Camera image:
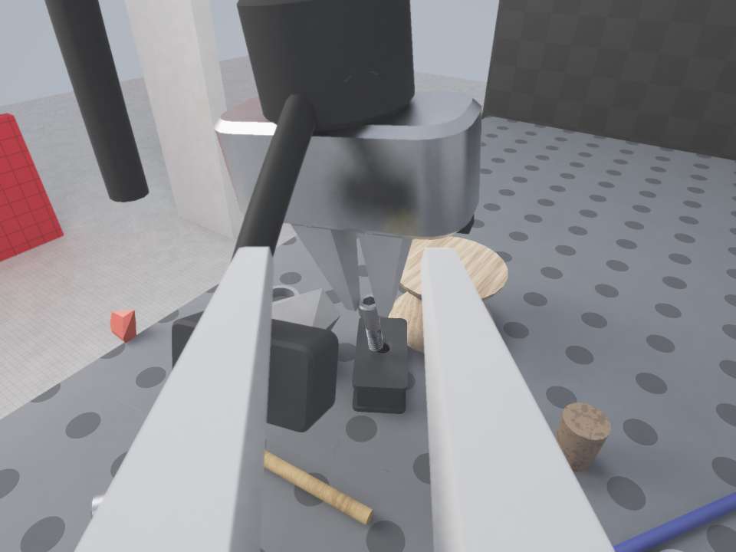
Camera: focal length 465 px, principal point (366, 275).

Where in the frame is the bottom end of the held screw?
(376, 346)

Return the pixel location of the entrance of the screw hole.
(382, 346)

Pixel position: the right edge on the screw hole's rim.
(390, 346)

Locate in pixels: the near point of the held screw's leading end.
(375, 351)

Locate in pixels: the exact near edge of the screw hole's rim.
(382, 351)

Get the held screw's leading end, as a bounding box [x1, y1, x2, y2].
[368, 341, 383, 351]

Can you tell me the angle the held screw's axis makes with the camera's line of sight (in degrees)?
46°

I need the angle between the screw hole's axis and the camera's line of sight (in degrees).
46°

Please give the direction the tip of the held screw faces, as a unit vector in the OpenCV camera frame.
[0.12, 0.80, 0.58]

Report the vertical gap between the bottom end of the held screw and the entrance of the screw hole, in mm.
7 mm

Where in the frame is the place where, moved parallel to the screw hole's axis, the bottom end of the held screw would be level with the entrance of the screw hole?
(375, 354)

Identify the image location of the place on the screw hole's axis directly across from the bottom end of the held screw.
(382, 338)

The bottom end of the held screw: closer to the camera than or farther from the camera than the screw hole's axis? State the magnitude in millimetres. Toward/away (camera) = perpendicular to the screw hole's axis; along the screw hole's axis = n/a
Closer, 8 mm

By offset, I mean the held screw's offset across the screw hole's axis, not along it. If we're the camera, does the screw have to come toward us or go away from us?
away from us

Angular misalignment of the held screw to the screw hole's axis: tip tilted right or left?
Right

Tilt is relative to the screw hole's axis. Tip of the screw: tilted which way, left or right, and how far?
7° to the right

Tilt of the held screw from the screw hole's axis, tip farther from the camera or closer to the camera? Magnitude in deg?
Farther, 1°

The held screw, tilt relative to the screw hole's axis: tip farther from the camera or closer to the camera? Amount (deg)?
Farther, 1°
